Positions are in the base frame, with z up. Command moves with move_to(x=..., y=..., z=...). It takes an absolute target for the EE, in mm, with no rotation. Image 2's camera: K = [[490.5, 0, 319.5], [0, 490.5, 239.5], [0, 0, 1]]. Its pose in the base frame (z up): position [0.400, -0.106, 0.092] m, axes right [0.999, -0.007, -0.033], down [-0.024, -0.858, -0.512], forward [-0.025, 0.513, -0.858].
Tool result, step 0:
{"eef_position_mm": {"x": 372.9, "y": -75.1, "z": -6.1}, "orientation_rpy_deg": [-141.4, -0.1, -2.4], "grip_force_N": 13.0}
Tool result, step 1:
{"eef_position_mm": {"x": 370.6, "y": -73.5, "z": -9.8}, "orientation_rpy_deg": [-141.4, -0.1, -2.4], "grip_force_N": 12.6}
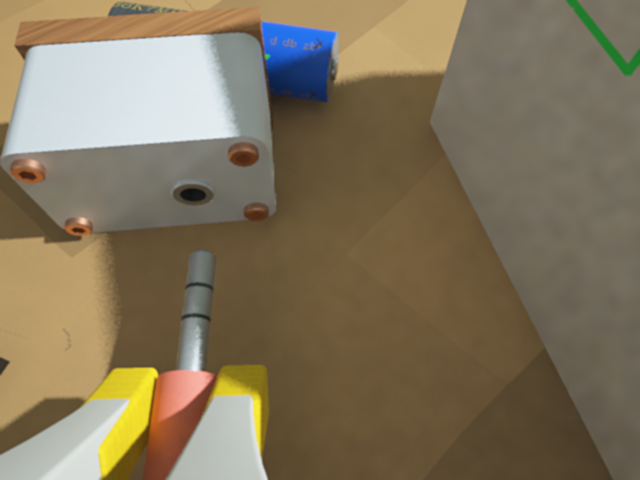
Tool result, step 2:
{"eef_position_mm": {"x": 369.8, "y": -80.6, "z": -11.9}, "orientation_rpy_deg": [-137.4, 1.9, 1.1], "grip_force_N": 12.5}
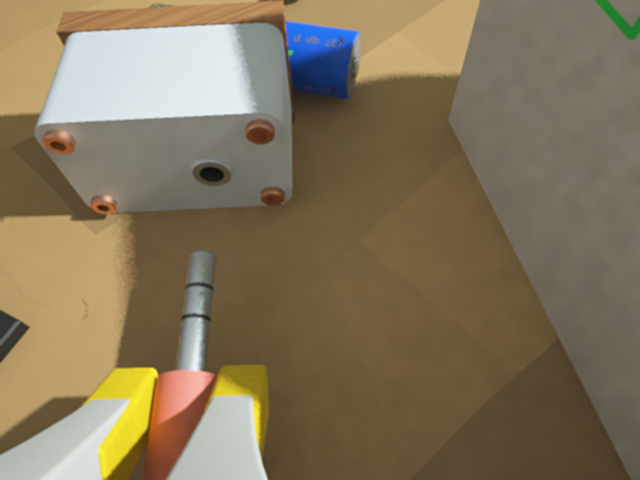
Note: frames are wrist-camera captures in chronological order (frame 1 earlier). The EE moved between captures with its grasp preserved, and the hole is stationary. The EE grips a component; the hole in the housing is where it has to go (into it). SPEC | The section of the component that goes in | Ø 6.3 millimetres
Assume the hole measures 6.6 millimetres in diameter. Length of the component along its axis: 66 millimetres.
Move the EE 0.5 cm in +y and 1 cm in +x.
move_to(x=379.8, y=-75.6, z=-11.9)
